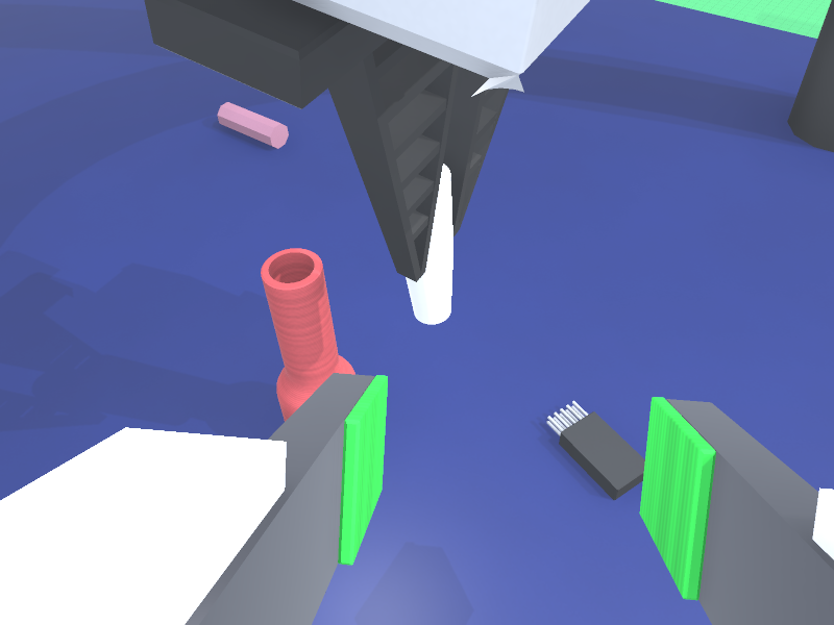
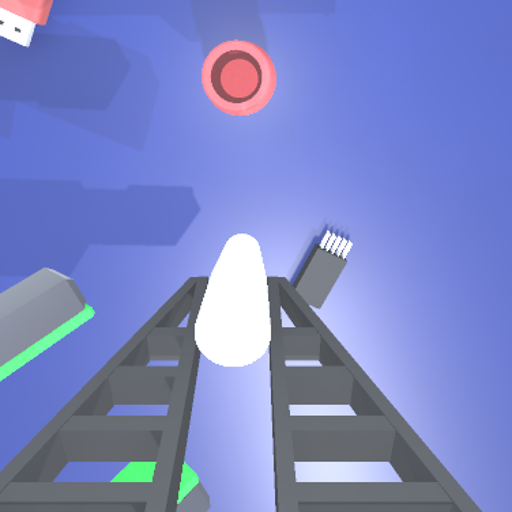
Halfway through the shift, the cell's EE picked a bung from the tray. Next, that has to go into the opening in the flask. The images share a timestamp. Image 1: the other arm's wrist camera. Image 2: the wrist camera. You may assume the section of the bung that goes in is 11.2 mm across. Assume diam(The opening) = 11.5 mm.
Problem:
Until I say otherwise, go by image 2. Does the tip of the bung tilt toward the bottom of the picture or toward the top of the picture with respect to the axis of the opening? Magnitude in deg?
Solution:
2° down
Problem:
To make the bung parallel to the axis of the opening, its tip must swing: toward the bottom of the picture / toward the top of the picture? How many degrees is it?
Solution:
2° up
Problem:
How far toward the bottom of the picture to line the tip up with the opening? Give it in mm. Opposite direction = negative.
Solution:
-40.2
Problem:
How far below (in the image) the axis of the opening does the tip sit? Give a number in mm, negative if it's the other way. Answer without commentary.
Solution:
40.2
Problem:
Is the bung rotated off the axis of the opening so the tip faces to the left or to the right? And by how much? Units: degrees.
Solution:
2° right
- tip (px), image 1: (432, 310)
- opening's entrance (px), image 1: (291, 267)
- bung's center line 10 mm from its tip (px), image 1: (429, 279)
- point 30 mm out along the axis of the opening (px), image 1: (269, 167)
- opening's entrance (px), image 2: (236, 76)
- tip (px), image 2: (242, 250)
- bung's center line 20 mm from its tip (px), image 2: (238, 285)
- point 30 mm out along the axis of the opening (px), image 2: (231, 74)
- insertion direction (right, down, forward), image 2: [-0.02, -0.25, 0.97]
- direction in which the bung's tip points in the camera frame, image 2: [0.01, -0.22, 0.97]
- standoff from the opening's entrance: 3.0 mm
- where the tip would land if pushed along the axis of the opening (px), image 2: (242, 246)
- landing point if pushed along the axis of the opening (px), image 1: (432, 319)
